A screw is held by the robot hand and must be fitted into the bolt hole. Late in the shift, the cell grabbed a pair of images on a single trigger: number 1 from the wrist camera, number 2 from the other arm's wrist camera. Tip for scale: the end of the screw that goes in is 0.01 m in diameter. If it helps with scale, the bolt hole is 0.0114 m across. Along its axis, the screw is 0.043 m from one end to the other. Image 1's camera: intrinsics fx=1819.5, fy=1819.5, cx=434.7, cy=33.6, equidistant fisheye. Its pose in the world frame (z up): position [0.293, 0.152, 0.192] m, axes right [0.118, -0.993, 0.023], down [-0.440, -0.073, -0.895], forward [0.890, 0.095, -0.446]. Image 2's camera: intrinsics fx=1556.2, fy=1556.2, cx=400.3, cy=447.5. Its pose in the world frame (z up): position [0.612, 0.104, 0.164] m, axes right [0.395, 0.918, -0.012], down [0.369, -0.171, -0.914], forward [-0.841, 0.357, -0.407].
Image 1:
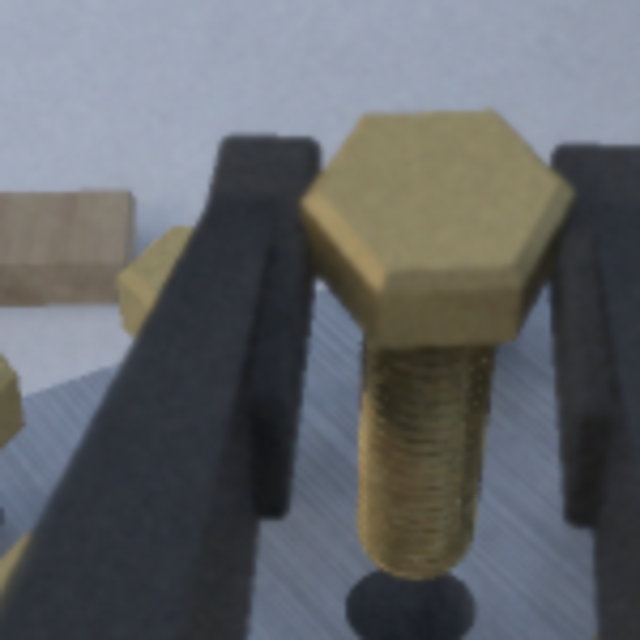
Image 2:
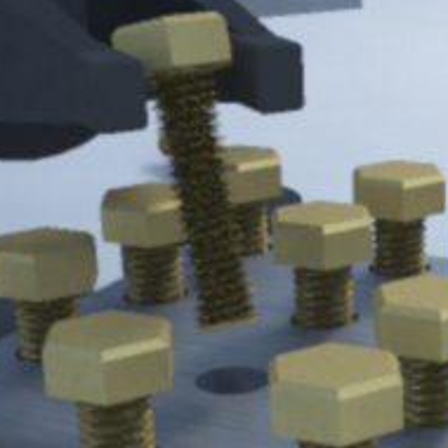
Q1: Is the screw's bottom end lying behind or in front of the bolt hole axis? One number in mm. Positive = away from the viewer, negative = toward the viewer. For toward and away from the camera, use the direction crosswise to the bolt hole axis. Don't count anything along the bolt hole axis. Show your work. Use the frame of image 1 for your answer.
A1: Image 1: tip at (415, 531), bolt hole at (410, 608)
Image 2: tip at (228, 326), bolt hole at (232, 380)
Let g be the gap along the axis, d the offset away from image 1's camera, and s the offset to the right in image 1
s ≈ 0.3 mm
In image 1 it looks 6.5 mm out along the axis: 0.71 g + 0.7 d = 6.5
In image 2 it looks 7.9 mm out along the axis: 0.93 g - 0.33 d - 0.14 s = 7.9
Solving: g = 8.7 mm, d = 0.5 mm
Answer: 0.5

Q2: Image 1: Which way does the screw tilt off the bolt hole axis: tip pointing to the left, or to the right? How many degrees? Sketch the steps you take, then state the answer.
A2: Tip at (415, 531)
30 mm back along its center line: (431, 312)
If it were straight, that would be at (422, 230)
The difference has a component of 9.9 px to the right
At about 13.85 px/mm, that's 9.9 / 13.85 = 0.7 mm
Its tail end leans asin(0.7 / 30) = 1° that way, so its tip points to the left
Answer: 1° left

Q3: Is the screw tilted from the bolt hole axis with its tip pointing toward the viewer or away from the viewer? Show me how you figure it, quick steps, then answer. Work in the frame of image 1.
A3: Tip at (415, 531)
30 mm back along its center line: (431, 312)
If it were straight, that would be at (422, 230)
The difference has a component of 67.3 px toward the viewer
At about 7.71 px/mm, that's 67.3 / 7.71 = 8.7 mm
Its tail end leans asin(8.7 / 30) = 17° that way, so its tip points away from the viewer
Answer: Away
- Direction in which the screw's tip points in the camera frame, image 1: [-0.04, 0.73, 0.69]
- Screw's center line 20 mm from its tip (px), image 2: (201, 188)
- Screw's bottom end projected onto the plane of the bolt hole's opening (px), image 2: (232, 381)
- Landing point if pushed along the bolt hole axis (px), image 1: (414, 604)

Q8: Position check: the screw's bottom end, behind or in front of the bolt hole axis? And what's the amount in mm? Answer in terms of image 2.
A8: 0.5 mm in front

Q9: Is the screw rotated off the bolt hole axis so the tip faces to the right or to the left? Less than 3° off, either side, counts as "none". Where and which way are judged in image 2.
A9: Right
